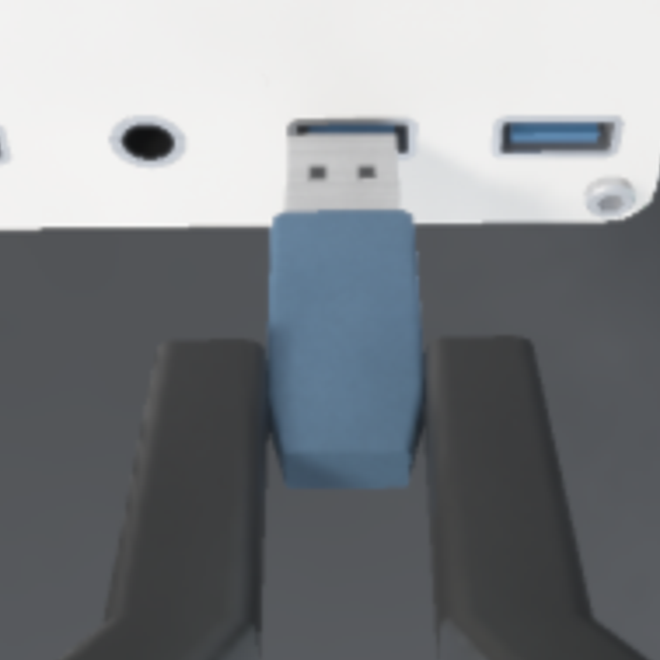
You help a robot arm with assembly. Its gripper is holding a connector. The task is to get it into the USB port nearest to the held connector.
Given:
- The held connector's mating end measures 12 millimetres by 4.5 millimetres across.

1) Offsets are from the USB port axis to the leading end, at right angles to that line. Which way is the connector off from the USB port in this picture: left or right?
left

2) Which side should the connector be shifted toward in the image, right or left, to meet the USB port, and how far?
Right, 1.2 mm

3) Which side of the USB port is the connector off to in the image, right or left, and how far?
Left, 1.2 mm
